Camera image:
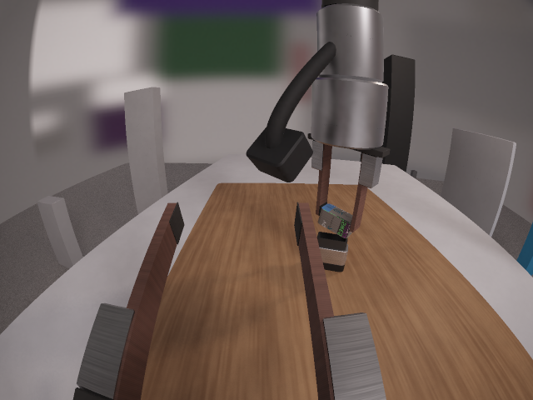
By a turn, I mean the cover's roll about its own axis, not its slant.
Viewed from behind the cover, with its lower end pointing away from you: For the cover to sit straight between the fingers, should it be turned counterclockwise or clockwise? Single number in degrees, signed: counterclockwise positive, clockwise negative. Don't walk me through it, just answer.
-7.2
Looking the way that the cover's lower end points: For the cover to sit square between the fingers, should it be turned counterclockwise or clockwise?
clockwise
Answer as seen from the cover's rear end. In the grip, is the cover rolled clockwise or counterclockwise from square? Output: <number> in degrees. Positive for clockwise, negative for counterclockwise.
-7.2
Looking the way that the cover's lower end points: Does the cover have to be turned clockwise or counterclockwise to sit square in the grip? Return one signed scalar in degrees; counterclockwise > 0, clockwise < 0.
-7.2
